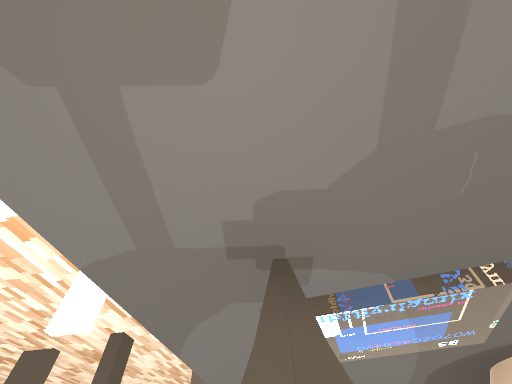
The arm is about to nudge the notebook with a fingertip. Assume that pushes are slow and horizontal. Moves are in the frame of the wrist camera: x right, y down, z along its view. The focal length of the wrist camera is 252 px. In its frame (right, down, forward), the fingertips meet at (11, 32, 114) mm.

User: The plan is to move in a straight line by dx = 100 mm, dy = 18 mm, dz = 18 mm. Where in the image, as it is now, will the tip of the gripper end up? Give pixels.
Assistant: (466, 286)

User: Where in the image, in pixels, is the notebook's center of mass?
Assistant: (380, 325)

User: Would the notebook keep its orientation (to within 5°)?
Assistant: No.
